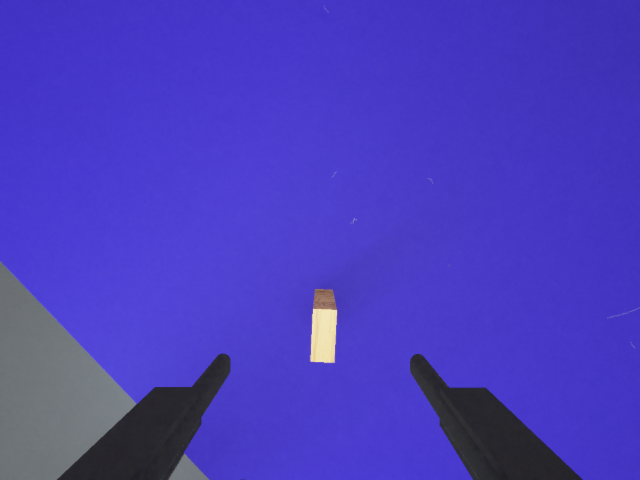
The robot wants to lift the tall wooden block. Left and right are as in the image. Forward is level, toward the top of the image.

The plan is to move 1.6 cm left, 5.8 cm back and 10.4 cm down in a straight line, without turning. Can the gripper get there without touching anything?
Yes.
